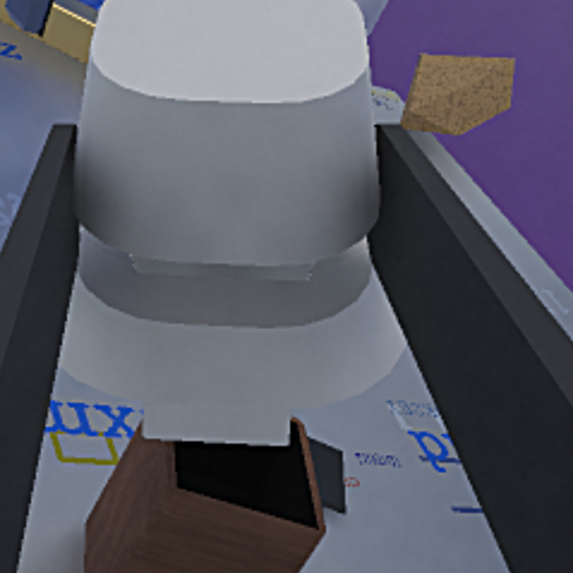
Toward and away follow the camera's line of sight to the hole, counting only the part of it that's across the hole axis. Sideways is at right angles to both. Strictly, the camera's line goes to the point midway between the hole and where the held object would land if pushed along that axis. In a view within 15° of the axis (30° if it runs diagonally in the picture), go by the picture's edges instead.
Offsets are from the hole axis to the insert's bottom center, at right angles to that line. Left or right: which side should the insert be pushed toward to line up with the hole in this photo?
right

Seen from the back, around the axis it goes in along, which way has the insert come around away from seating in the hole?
Clockwise

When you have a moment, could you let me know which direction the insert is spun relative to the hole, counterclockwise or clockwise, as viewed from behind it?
Clockwise

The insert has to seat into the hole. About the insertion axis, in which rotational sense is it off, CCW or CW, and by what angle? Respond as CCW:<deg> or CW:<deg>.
CW:5

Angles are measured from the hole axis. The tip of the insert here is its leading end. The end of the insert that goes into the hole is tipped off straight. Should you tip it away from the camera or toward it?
toward

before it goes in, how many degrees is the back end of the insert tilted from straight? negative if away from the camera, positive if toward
+16°

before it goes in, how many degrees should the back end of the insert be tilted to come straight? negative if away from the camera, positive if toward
-16°

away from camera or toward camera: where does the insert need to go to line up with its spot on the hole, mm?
away from camera, 7.5 mm

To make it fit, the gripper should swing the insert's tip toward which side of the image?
Left

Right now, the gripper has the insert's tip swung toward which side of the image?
Right

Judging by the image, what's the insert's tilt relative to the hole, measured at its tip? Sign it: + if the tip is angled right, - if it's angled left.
19°

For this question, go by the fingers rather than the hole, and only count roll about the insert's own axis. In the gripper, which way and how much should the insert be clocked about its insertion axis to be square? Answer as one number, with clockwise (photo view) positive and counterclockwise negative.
-4°

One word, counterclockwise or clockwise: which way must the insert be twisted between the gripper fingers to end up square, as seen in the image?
counterclockwise
